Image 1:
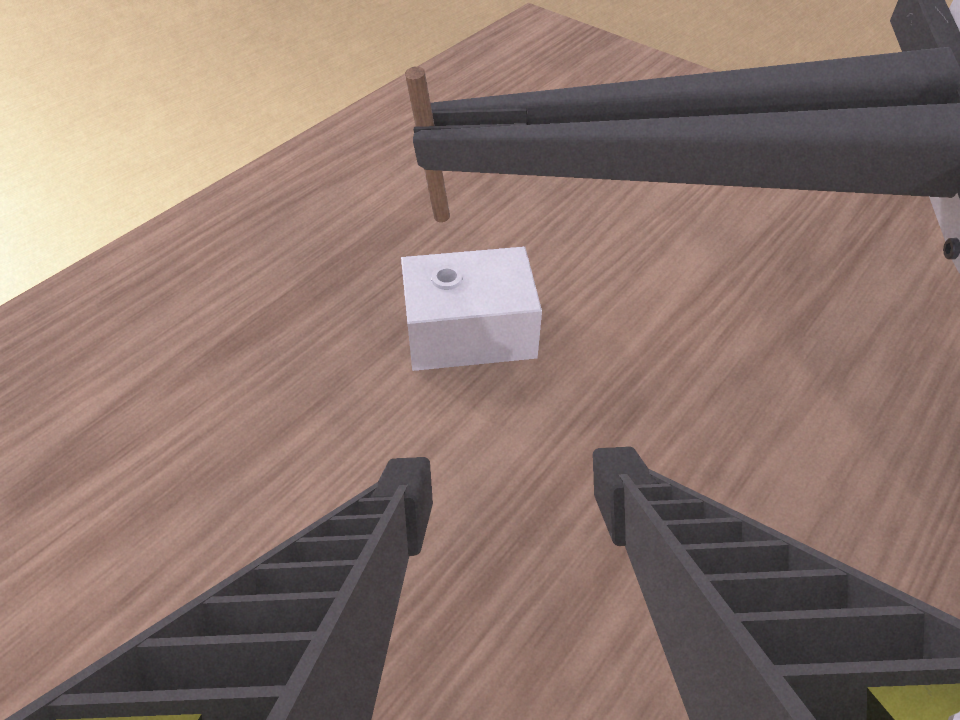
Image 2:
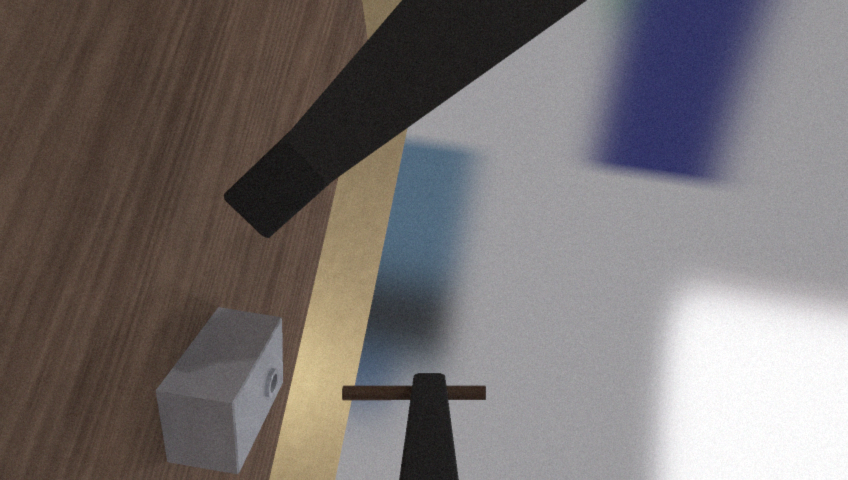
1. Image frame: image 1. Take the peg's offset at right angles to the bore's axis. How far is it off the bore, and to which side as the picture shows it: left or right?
0.6 mm to the left

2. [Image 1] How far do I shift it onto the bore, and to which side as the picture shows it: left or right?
0.6 mm to the right

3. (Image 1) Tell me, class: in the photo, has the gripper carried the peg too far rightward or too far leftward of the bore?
It has carried it too far leftward.

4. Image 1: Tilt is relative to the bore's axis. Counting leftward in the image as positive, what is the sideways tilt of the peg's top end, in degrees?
6°

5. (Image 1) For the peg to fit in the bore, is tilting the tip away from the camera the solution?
No

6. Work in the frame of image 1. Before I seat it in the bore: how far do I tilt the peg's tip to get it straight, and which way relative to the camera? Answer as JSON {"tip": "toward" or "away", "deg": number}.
{"tip": "toward", "deg": 7}

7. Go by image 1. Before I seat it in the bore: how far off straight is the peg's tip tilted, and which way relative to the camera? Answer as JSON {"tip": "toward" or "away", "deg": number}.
{"tip": "away", "deg": 7}
